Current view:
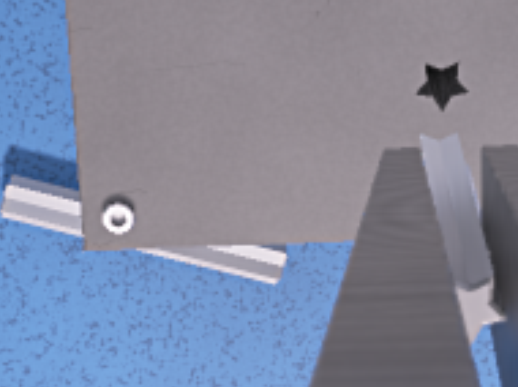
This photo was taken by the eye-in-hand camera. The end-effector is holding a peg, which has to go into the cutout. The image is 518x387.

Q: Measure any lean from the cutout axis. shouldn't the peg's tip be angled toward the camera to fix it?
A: yes
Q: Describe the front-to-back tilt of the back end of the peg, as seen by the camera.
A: Leaning toward the camera
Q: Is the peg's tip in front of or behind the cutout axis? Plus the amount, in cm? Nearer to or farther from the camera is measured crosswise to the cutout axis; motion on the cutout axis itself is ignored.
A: 0.2 cm in front
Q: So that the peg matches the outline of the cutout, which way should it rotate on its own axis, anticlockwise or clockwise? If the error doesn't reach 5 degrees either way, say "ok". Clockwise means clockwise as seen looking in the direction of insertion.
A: ok
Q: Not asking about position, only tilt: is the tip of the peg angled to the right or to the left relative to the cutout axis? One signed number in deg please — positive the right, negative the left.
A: 0
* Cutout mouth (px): (442, 84)
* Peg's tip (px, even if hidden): (438, 156)
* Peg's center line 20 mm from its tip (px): (449, 209)
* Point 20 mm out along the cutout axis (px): (454, 134)
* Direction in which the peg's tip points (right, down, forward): [0.00, -0.19, 0.98]
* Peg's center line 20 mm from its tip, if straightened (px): (453, 221)
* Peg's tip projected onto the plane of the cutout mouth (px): (420, 78)
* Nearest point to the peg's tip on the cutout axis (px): (462, 164)
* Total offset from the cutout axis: 0.3 cm
